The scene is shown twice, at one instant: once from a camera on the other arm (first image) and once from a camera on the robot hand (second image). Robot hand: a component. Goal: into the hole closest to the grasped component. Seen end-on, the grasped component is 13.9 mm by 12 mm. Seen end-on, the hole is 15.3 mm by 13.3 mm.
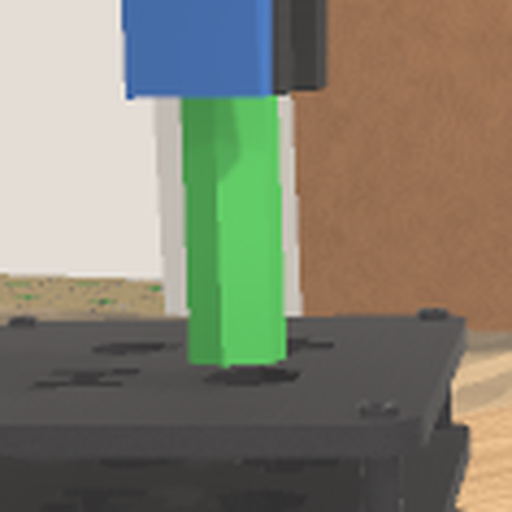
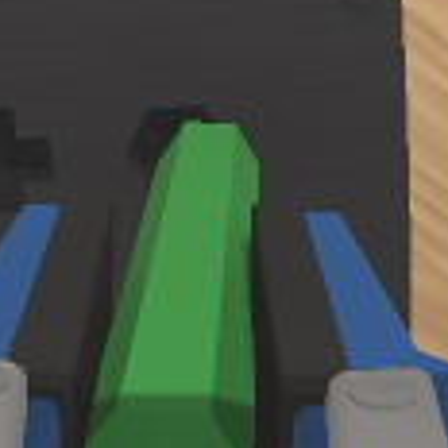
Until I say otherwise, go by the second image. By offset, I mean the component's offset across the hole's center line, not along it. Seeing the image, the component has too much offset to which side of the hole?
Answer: The right
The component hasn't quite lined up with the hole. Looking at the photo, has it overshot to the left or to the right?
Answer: It has overshot to the right.
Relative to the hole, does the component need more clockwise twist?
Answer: No.
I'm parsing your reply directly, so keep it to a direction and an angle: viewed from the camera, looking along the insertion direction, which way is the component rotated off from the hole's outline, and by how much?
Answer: clockwise 7°
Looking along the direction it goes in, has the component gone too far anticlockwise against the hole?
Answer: No
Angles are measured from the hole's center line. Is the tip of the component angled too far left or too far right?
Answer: Too far right
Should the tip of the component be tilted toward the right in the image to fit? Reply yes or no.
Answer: no
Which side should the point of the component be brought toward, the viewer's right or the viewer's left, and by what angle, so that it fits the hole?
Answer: The viewer's left, 4°
